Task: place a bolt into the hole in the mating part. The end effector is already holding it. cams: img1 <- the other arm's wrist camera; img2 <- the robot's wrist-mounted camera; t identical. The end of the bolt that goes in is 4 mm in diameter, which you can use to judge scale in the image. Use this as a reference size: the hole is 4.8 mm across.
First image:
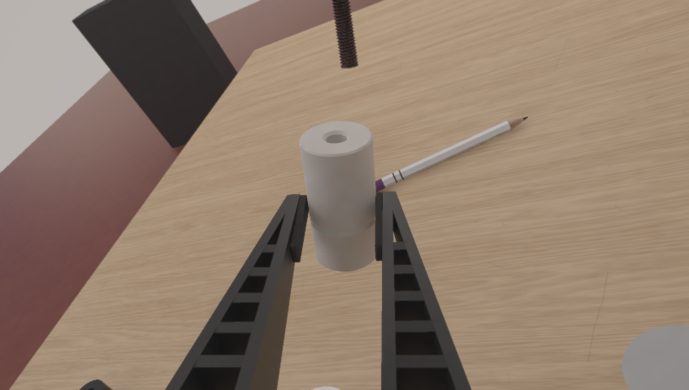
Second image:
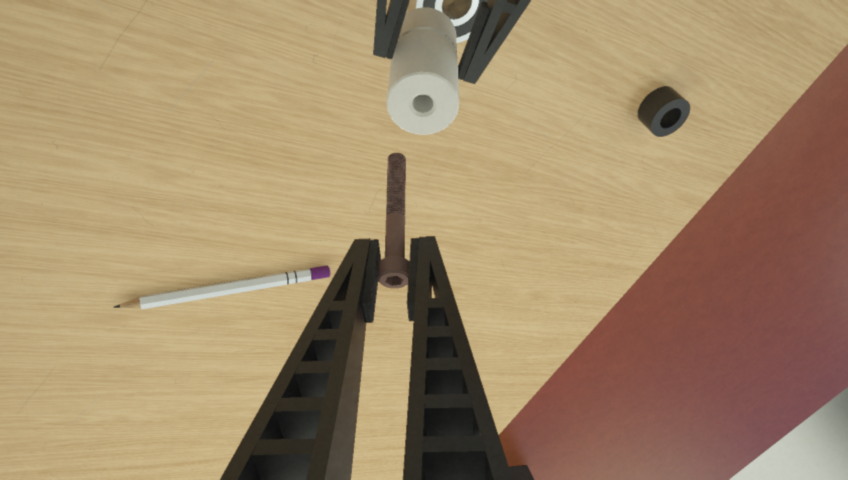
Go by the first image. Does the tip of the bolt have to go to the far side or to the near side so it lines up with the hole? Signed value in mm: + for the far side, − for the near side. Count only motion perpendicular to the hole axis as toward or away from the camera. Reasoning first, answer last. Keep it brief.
The first image: tip at [349, 66], hole at [336, 136]
The second image: tip at [396, 158], hole at [422, 105]
Let g be the gap along the axis, d the offset away from the first image's camera, and s the offset to the right in the first image
s ≈ 4.3 mm
In the first image it looks 14.7 mm out along the axis: 0.89 g + 0.46 d - 0.01 s = 14.7
In the second image it looks 11.3 mm out along the axis: 0.53 g + 0.83 d - 0.14 s = 11.3
Solving: g = 13.7 mm, d = 5.6 mm
Final answer: -5.6

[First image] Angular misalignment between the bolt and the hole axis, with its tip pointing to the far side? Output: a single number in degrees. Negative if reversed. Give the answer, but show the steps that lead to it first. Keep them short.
If it were straight, the bolt would be seen about 70° from end-on
It's seen about 79° from end-on
Its rear end leans 79 - 70 = 9° to the far side, so its tip points to the near side
Final answer: -9
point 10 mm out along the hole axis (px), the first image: [331, 94]
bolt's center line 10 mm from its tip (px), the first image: [343, 18]
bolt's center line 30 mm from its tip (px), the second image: [394, 275]
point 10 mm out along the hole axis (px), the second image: [421, 130]
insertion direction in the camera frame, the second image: [0.02, -0.69, 0.73]
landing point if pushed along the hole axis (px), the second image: [399, 122]
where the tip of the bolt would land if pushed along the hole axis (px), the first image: [354, 123]

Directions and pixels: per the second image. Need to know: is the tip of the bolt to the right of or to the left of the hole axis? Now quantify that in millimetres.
left, 5.0 mm
